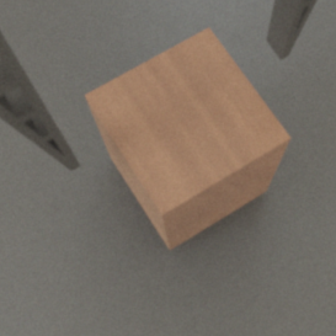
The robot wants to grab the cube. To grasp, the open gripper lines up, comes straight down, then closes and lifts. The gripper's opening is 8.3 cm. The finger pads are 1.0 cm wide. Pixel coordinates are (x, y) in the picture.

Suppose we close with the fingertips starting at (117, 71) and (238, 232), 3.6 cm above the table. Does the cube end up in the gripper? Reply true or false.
true
